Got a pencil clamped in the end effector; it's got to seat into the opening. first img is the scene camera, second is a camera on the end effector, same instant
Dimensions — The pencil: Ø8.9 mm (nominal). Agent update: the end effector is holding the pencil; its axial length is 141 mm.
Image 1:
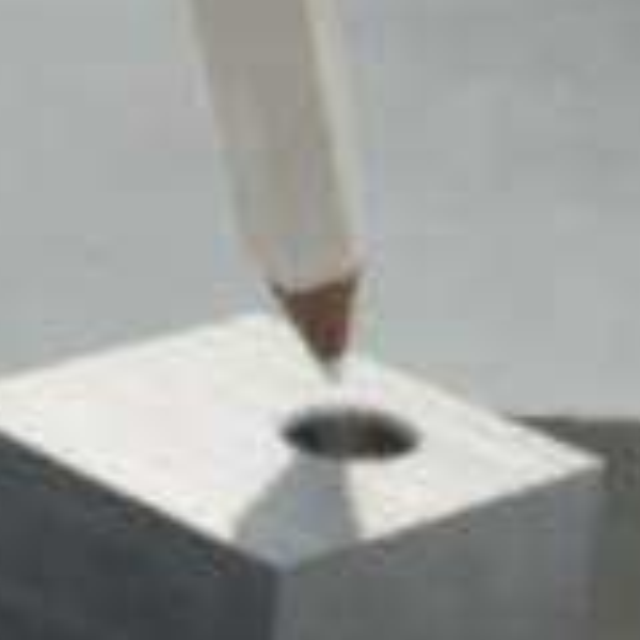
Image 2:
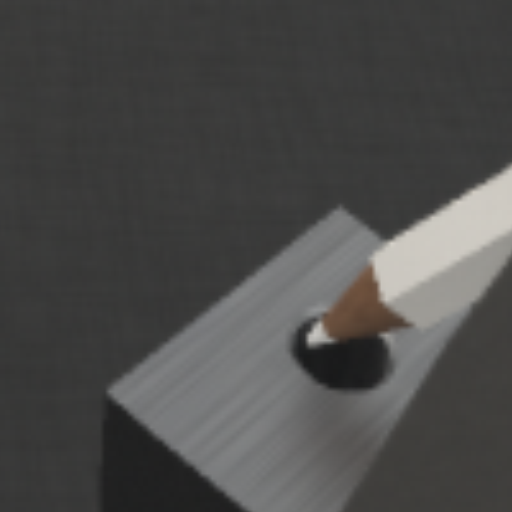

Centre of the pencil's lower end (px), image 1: (333, 381)
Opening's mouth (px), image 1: (349, 432)
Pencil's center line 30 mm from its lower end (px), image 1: (278, 85)
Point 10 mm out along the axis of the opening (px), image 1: (361, 299)
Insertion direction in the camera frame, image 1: [-0.07, 0.89, 0.45]
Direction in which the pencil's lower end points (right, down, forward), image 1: [0.14, 0.56, 0.81]
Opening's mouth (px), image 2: (343, 347)
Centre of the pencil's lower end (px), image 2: (309, 341)
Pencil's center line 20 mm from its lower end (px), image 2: (447, 261)
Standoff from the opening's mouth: 2.4 mm
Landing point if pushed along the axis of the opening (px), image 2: (306, 356)
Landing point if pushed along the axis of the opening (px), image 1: (331, 412)
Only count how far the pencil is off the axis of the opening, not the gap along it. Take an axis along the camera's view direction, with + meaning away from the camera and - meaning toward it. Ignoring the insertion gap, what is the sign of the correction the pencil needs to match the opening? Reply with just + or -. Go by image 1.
-
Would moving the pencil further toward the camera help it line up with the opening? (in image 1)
Yes
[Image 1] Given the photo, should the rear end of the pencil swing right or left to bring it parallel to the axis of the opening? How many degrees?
Right, 10 degrees
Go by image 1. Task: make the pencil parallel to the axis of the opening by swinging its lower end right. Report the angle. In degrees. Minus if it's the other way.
-10
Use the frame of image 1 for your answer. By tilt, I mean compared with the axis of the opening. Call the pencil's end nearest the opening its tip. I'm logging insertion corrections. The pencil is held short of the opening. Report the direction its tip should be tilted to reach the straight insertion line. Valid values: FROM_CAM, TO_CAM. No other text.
TO_CAM
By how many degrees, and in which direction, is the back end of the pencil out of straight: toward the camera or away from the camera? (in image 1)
30°, toward the camera
